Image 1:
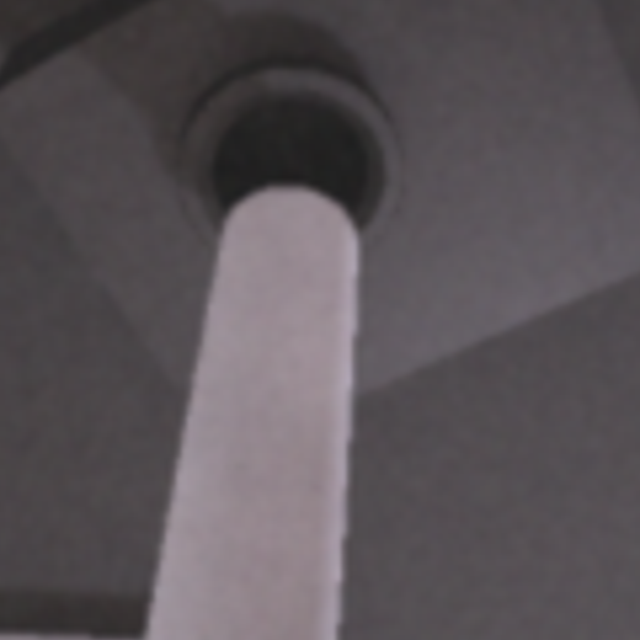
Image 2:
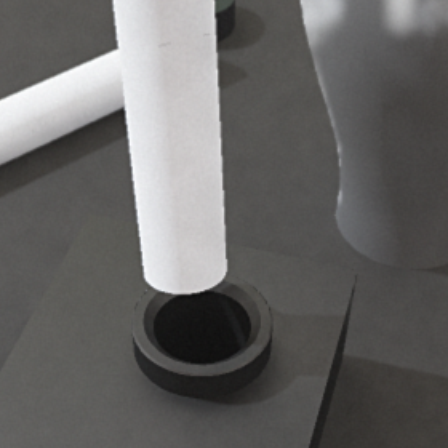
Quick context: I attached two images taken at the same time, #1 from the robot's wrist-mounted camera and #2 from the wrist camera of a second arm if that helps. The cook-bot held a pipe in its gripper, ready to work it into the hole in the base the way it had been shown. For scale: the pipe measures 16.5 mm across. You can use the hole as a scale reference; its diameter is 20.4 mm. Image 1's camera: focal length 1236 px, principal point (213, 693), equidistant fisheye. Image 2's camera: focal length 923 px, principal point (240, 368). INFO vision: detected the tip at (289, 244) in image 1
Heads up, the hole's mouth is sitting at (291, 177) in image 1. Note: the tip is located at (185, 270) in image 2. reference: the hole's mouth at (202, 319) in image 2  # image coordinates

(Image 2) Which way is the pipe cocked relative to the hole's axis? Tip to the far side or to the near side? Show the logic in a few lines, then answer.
If it were straight, the pipe would be seen about 45° from end-on
It's seen about 57° from end-on
Its back end leans 57 - 45 = 12° to the far side, so its tip points to the near side
So: Near side
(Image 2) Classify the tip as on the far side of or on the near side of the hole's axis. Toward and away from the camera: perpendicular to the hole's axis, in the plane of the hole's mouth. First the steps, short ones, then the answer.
Image 2: tip at (185, 270), hole at (202, 319)
Image 1: tip at (289, 244), hole at (291, 177)
Let g be the gap along the axis, d the offset away from image 2's camera, and s the offset to the right in image 2
s ≈ -3.2 mm
In image 2 it looks 9.9 mm out along the axis: 0.67 g + 0.74 d + 0.01 s = 9.9
In image 1 it looks -1.5 mm across the axis (right is positive): -0.79 d - 0.61 s = -1.5
Solving: g = 10.0 mm, d = 4.4 mm
So: Far side
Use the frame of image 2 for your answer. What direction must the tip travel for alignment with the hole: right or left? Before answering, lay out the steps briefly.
Tip at (185, 270), hole at (202, 319)
Gap along the axis ≈ 10.0 mm
Pushed straight in, it lands at (186, 304)
Its miss has a component of 15.3 px left
Scale that way ≈ 4.8 px/mm
Offset = 15.3 / 4.8 = 3.2 mm
So: Right
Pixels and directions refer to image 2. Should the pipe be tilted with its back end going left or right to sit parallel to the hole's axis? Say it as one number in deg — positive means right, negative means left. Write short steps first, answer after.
Tip at (185, 270)
30 mm back along its center line: (174, 130)
If it were straight, that would be at (181, 149)
The difference has a component of 7.3 px left
At about 5.62 px/mm, that's 7.3 / 5.62 = 1.3 mm
Its back end leans asin(1.3 / 30) = 2° that way, so its tip points right
So: 2
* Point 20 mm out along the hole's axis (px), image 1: (300, 235)
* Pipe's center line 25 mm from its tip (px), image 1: (274, 371)
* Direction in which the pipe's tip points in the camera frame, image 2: [0.03, 0.77, 0.63]
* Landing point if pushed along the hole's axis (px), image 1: (285, 215)
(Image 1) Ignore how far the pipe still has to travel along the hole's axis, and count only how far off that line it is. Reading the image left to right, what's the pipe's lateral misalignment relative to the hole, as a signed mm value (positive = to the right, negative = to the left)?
-1.4 mm
